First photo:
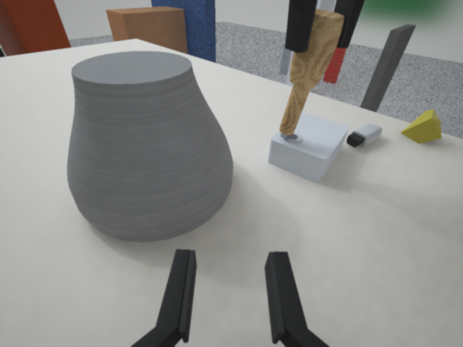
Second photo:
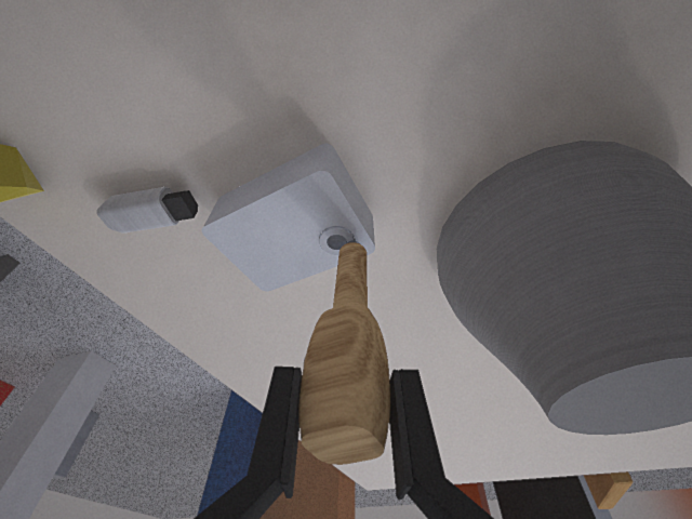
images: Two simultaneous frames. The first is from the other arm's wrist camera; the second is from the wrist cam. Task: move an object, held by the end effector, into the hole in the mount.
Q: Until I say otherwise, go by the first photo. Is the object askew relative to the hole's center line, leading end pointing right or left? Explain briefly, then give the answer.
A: Leading end at [284, 135]
50 mm back along its center line: [304, 80]
If it were straight, that would be at [296, 76]
The difference has a component of 8.0 px right
At about 1.41 px/mm, that's 8.0 / 1.41 = 5.7 mm
Its rear end leans asin(5.7 / 50) = 7° that way, so its leading end points left
Final answer: Left

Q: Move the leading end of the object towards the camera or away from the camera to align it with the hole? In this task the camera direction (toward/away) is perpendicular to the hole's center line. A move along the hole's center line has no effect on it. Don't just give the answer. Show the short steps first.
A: The first photo: leading end at [284, 135], hole at [292, 136]
The second photo: leading end at [353, 247], hole at [336, 242]
Let g be the gap along the axis, d the offset away from the first photo's camera, and s the offset to the right in the first photo
s ≈ -7.0 mm
In the first photo it looks -0.6 mm out along the axis: 0.87 g + 0.49 d + 0.01 s = -0.6
In the second photo it looks 8.0 mm across the axis (right is positive): -0.63 d - 0.77 s = 8.0
Solving: g = 1.7 mm, d = -4.1 mm
Final answer: Away

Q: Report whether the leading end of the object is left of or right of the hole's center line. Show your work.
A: Leading end at [284, 135], hole at [292, 136]
Gap along the axis ≈ 1.7 mm
Pushed straight in, it lands at [284, 137]
Its miss has a component of 8.1 px left
Scale that way ≈ 1.16 px/mm
Offset = 8.1 / 1.16 = 7.0 mm
Final answer: Left
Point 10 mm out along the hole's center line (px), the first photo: [295, 126]
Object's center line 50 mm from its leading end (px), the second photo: [349, 326]
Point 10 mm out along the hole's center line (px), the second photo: [335, 256]
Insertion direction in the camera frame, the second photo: [0.02, -0.69, 0.73]
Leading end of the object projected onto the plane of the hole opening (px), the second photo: [353, 245]
